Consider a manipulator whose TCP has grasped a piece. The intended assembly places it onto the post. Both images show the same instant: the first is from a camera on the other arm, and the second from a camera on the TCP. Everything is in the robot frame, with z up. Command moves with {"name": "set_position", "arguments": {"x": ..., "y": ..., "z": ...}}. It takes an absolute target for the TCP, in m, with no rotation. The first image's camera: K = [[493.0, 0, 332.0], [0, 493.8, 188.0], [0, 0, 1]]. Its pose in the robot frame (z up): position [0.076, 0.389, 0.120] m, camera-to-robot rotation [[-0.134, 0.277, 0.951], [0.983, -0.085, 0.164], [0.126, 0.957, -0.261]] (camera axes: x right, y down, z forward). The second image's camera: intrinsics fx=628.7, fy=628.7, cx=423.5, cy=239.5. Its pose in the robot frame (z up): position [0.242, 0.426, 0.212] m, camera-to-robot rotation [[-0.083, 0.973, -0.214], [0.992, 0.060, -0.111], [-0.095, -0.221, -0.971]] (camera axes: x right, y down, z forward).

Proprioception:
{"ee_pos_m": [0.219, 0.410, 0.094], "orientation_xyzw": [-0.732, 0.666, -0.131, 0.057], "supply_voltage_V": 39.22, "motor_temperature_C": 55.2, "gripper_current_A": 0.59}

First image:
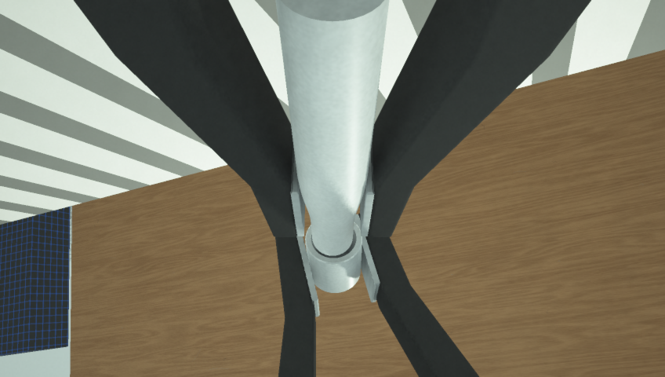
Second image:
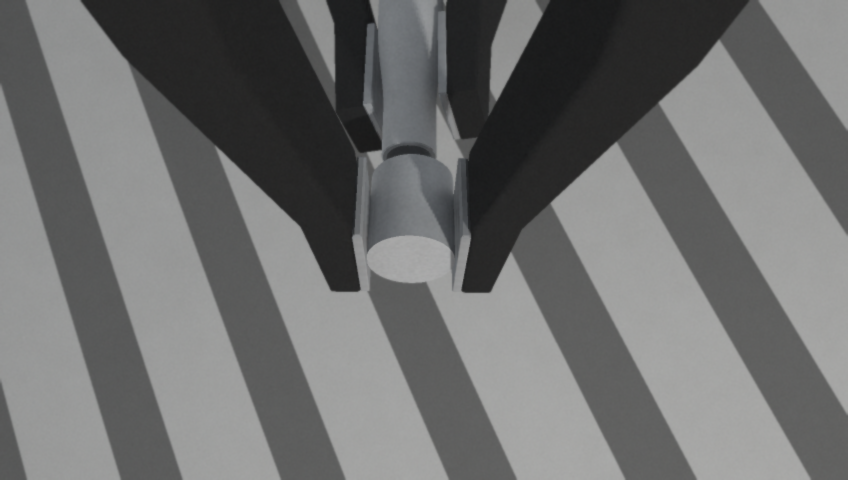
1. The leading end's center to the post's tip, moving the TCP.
{"name": "set_position", "arguments": {"x": 0.215, "y": 0.409, "z": 0.094}}
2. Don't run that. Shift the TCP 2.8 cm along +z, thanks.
{"name": "set_position", "arguments": {"x": 0.219, "y": 0.410, "z": 0.122}}
